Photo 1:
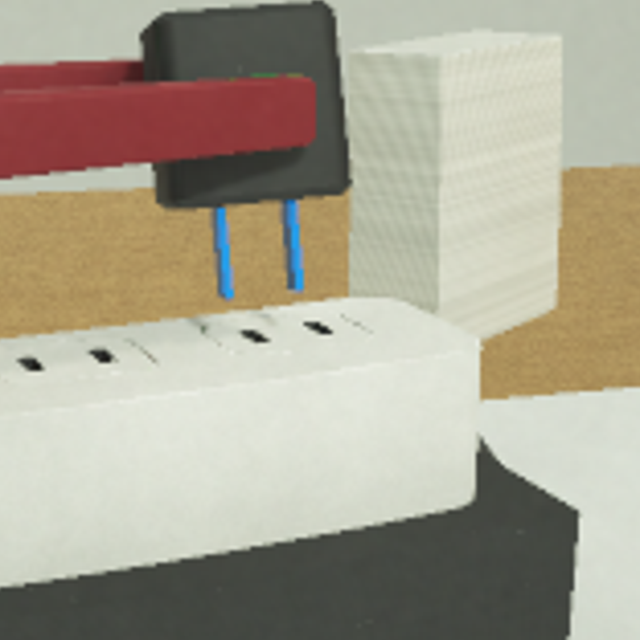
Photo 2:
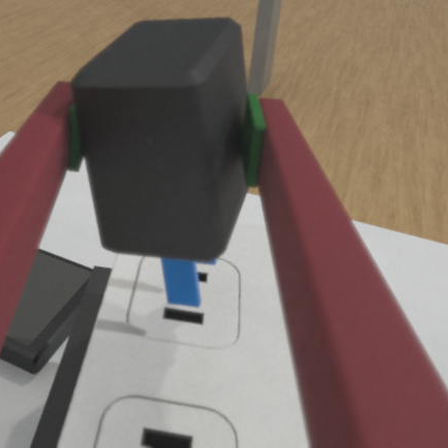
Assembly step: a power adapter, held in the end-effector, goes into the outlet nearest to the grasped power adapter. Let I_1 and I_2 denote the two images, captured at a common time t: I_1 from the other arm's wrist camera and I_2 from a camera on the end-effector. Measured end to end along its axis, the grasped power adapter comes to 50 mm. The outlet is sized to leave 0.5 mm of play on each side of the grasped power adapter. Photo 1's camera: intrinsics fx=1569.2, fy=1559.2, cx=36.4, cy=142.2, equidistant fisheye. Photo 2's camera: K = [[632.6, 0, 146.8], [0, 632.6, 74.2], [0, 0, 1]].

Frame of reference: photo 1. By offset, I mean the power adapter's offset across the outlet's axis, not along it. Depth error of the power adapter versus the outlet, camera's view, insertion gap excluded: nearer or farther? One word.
nearer
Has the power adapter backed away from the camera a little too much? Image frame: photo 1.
No
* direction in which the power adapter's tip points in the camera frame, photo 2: [0.14, 0.93, 0.34]
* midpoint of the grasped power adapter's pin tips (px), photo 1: x=261, y=295
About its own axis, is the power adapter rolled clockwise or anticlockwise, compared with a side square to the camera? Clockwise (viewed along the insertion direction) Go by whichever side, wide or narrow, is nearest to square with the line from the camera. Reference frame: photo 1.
anticlockwise
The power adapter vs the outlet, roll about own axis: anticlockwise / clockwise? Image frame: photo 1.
clockwise
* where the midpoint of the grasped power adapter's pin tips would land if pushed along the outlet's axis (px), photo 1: x=261, y=337
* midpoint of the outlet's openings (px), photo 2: x=186, y=294
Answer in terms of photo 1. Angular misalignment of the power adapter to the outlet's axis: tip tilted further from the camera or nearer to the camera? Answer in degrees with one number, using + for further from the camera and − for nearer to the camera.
-11
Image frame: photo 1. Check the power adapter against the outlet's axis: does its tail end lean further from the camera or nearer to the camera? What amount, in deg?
11° further
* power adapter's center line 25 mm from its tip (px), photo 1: x=248, y=154
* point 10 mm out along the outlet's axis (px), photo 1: x=286, y=278
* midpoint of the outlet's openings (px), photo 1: x=286, y=332
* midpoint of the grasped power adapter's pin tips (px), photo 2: x=193, y=282
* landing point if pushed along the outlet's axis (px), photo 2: x=190, y=314
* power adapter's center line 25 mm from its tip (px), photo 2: x=178, y=171
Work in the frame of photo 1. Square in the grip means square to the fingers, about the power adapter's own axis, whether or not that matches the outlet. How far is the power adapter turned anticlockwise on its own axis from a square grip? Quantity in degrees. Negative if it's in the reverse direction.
-16
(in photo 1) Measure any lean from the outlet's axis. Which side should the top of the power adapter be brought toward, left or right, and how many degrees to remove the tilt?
Right, 5°
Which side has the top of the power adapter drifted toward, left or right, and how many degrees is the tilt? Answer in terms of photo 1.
Left, 5°
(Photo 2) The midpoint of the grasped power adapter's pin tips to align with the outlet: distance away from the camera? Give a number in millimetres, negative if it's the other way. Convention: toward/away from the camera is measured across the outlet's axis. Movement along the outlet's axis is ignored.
+5.6
